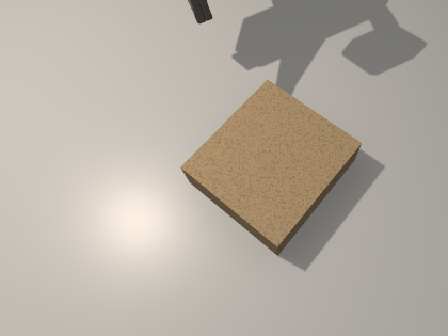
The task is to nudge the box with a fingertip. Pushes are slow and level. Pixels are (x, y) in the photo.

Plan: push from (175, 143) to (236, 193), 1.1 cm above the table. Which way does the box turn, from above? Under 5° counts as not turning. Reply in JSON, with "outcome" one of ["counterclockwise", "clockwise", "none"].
{"outcome": "counterclockwise"}
